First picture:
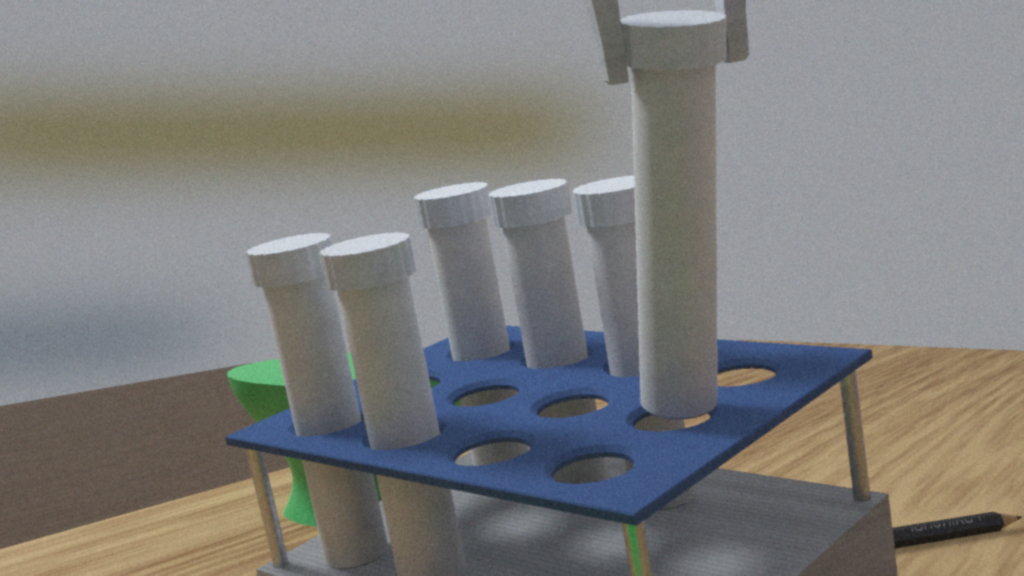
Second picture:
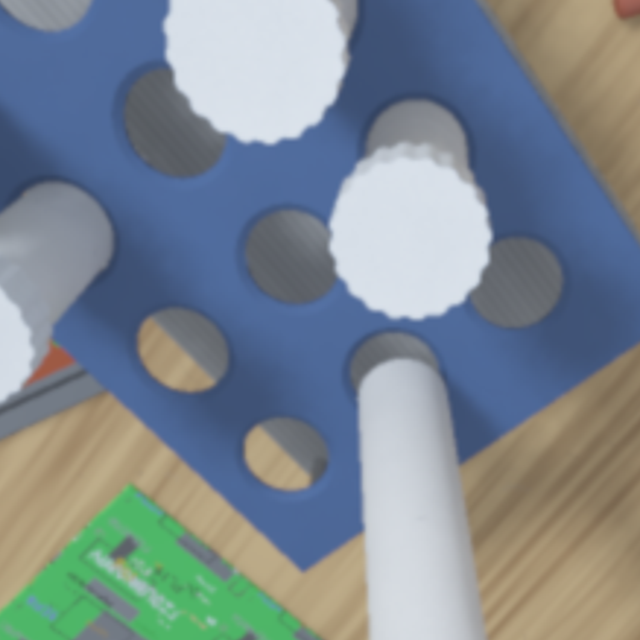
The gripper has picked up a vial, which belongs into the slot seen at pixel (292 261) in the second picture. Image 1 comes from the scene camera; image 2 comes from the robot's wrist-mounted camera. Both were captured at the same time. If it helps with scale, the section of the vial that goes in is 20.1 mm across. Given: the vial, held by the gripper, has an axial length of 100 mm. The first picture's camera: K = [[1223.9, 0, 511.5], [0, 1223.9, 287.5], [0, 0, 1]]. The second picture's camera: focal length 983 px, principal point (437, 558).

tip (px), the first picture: (678, 404)
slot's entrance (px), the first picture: (571, 402)
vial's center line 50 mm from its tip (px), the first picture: (675, 223)
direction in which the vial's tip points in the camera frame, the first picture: [0.06, 0.94, 0.35]
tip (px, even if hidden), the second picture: (402, 395)
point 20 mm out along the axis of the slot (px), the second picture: (279, 294)
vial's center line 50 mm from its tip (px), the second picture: (417, 540)
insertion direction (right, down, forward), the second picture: [0.00, -0.57, 0.82]
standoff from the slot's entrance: 3.2 mm
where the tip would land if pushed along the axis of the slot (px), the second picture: (402, 389)
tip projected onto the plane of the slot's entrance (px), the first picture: (680, 415)
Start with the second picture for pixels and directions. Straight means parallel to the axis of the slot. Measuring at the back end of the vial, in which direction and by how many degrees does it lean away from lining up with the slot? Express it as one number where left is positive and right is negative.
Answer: -6.7°
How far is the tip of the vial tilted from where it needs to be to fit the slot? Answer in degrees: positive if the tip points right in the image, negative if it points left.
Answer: -6.7°
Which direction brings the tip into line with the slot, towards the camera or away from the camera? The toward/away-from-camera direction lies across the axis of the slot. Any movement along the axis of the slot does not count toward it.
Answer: towards
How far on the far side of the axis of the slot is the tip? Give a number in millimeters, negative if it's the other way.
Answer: 23.7
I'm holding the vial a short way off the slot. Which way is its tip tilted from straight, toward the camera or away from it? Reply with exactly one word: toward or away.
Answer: toward
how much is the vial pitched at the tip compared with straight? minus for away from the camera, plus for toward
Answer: +6.9°
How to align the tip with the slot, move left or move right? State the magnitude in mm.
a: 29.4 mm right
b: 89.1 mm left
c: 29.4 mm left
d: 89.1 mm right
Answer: c
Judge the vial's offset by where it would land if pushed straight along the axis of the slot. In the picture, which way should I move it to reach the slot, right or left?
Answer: left
